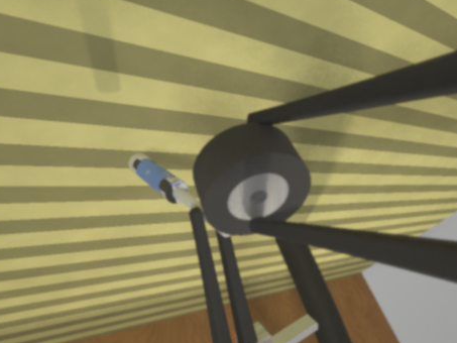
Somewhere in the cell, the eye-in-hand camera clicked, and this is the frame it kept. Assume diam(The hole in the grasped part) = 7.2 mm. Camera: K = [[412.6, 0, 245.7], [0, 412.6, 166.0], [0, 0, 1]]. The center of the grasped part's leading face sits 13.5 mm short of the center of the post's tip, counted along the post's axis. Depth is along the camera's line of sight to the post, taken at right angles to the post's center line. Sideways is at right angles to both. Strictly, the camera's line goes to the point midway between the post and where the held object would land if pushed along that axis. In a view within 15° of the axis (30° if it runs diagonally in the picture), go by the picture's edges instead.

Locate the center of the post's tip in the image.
[228, 231]

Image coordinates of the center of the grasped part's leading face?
[243, 164]

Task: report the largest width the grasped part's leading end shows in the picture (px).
105

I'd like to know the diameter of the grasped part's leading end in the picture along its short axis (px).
74

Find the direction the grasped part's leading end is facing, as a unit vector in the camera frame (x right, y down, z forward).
[-0.30, -0.64, 0.71]

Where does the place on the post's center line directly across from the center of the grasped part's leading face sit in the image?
[244, 242]

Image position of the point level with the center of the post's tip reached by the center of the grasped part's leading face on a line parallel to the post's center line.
[227, 157]

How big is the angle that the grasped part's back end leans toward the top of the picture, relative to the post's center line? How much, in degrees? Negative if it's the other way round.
-27

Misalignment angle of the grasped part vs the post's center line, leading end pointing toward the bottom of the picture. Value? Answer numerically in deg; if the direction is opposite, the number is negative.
-27

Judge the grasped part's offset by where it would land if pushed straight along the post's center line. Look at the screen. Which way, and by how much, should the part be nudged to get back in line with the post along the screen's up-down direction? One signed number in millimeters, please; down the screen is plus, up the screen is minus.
+27 mm

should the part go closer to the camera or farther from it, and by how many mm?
farther from the camera, 21 mm
